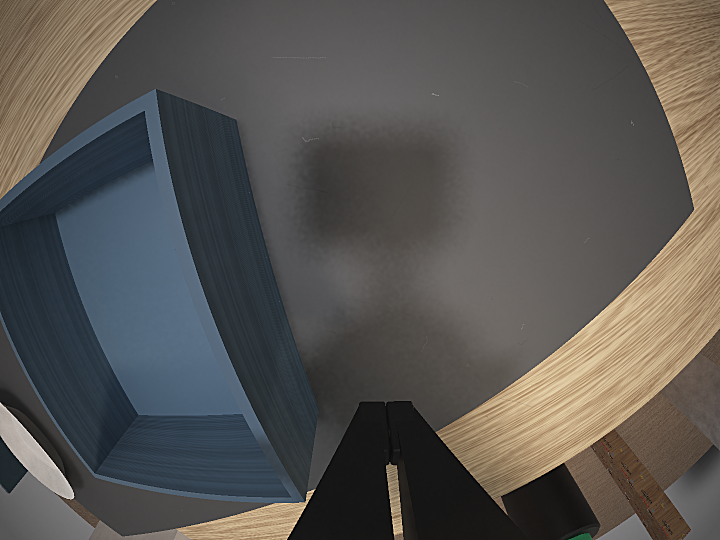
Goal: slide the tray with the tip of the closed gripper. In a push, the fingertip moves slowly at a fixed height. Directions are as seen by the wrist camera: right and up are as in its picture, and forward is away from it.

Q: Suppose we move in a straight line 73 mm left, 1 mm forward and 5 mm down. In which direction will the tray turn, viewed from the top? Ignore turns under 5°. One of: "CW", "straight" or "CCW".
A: CW
